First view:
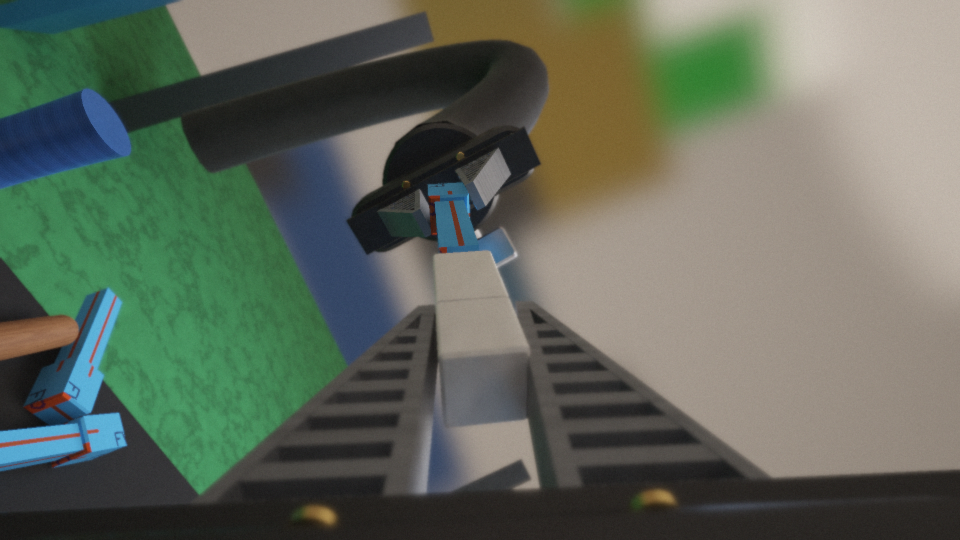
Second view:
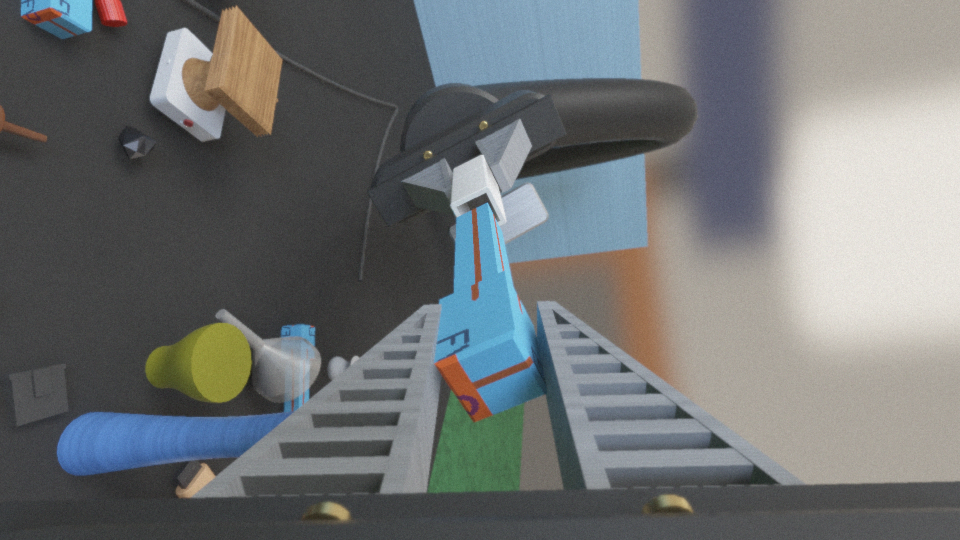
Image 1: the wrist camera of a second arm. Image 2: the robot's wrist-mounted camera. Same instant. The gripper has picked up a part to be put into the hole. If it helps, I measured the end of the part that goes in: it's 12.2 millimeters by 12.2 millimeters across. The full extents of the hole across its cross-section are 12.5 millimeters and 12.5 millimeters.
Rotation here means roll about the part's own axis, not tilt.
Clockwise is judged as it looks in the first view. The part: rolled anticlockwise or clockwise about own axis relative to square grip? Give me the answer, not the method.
clockwise

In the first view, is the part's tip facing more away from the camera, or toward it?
toward

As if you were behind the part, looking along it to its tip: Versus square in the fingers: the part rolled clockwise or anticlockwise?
anticlockwise

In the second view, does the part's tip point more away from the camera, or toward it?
away
